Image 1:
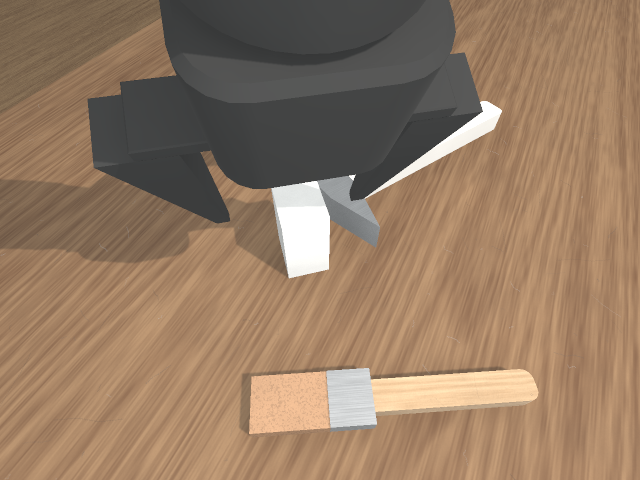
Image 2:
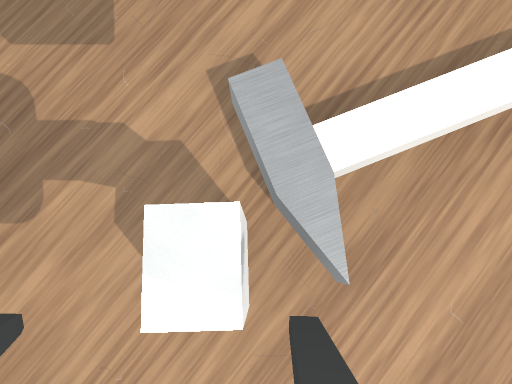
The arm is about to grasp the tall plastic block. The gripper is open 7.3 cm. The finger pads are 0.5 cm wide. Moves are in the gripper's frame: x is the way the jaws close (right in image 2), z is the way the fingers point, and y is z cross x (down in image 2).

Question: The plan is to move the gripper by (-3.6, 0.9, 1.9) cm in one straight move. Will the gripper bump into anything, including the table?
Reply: Yes.
